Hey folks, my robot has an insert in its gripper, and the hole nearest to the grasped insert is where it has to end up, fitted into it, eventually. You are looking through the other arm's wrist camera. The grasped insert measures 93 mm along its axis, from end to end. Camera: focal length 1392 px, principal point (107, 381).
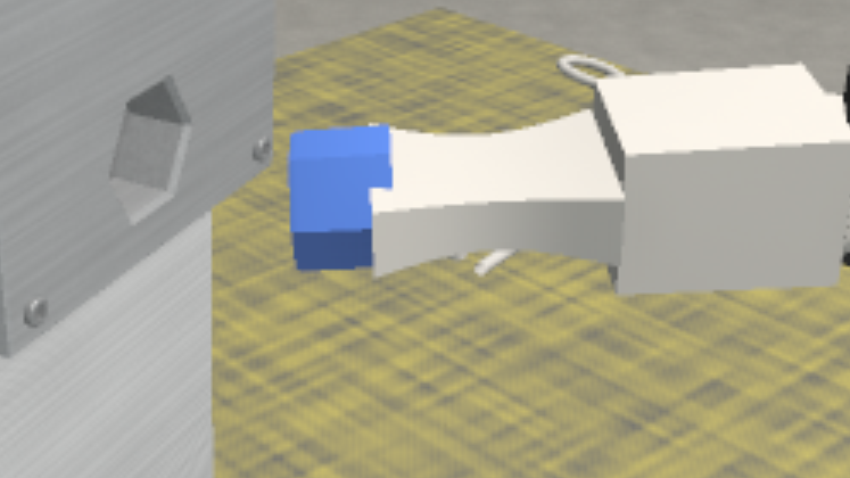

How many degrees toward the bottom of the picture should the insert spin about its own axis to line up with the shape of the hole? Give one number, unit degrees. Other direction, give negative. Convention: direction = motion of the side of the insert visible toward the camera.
-1
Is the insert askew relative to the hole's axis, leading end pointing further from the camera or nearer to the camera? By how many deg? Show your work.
If it were straight, the insert would be seen about 65° from end-on
It's seen about 87° from end-on
Its tail end leans 87 - 65 = 22° further from the camera, so its leading end points nearer to the camera
Final answer: nearer, 22°
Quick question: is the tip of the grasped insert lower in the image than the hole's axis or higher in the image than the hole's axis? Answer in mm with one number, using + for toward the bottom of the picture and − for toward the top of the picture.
+2.4
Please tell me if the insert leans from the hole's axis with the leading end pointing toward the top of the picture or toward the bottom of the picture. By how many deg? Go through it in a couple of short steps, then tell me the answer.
Leading end at (293, 201)
50 mm back along its center line: (647, 181)
If it were straight, that would be at (631, 285)
The difference has a component of 109.2 px toward the top of the picture
At about 7.47 px/mm, that's 109.2 / 7.47 = 14.6 mm
Its tail end leans asin(14.6 / 50) = 17° that way, so its leading end points toward the bottom of the picture
Final answer: down, 17°
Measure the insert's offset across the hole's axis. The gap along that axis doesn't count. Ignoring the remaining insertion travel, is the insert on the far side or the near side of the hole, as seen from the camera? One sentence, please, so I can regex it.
It is on the far side.
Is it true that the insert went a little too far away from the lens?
Yes
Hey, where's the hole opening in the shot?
(151, 150)
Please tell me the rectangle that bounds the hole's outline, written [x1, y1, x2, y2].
[114, 85, 186, 215]
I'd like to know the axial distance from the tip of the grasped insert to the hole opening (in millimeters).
23.6 mm
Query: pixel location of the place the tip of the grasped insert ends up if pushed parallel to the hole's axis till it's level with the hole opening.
(160, 169)
